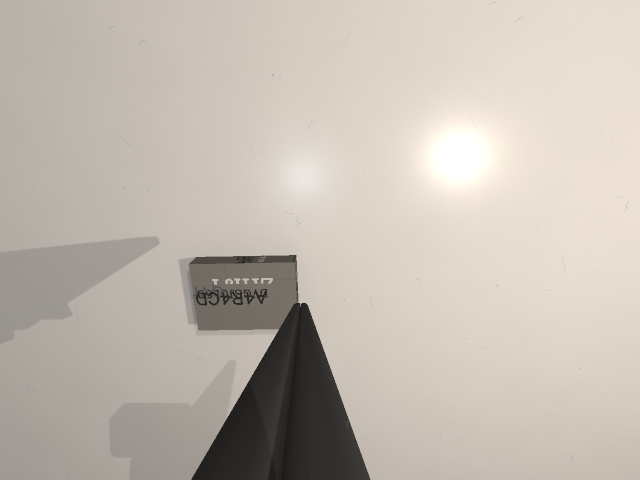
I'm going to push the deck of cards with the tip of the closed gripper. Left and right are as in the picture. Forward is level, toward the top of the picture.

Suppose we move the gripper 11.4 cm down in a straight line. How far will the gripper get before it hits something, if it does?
All the way
